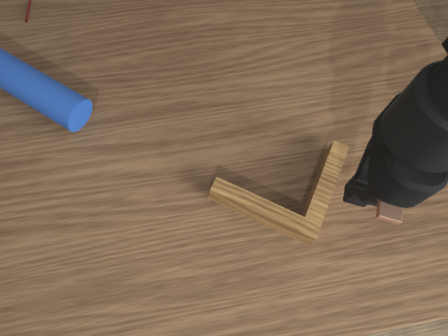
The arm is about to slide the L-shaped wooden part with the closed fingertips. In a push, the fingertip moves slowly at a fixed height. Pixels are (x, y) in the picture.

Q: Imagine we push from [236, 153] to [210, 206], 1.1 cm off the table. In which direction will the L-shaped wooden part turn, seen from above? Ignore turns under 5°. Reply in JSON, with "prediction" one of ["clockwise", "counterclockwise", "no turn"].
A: {"prediction": "counterclockwise"}
